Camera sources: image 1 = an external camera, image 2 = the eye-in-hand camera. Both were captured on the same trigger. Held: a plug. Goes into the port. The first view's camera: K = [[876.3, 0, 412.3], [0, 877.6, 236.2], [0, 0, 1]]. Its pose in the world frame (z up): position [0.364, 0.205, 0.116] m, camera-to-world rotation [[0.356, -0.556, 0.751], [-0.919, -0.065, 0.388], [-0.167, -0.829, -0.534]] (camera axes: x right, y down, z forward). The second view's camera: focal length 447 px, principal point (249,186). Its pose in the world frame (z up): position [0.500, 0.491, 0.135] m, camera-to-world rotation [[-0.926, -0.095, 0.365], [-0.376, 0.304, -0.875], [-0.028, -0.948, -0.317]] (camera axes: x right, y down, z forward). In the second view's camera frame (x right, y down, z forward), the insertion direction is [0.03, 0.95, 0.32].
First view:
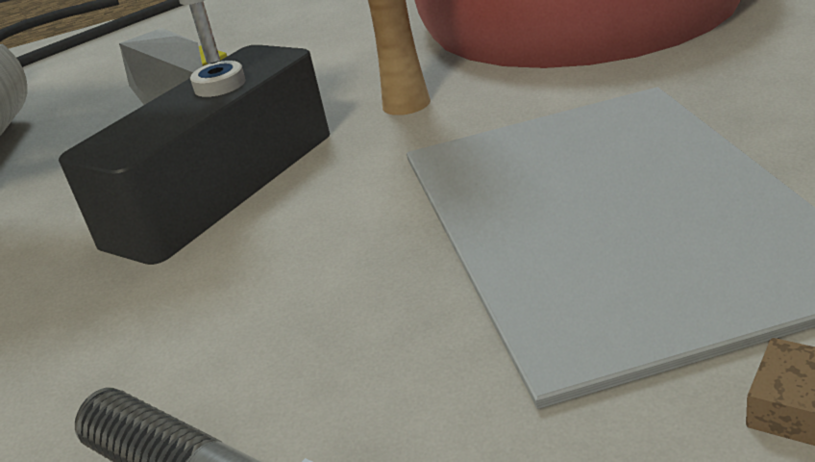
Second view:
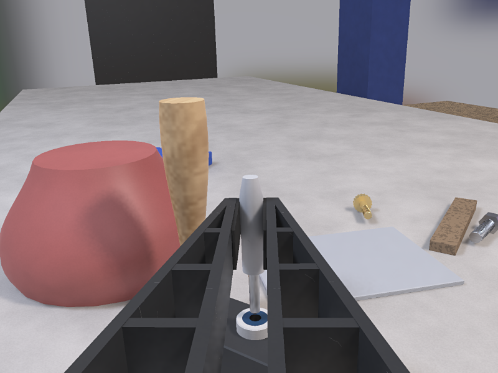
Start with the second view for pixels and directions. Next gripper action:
It's lined up and straight, so guide it straight in.
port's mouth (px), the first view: (215,70)
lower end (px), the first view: (213,62)
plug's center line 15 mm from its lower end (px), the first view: (198,10)
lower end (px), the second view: (255,311)
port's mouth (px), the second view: (255,317)
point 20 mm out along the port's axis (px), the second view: (254,271)
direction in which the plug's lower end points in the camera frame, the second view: [0.03, 0.95, 0.31]
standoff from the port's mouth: 0.0026 m
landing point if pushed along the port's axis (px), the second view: (255,317)
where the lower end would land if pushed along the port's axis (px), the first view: (216,70)
